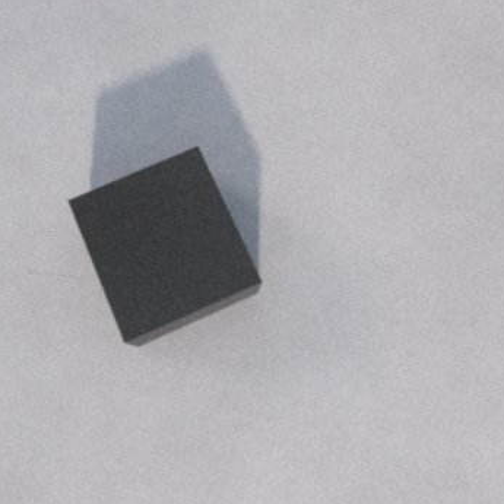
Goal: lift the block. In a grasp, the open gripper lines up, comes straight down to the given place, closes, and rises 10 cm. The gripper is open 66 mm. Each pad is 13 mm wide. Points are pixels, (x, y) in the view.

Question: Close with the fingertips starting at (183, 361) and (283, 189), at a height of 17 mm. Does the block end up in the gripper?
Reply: No.
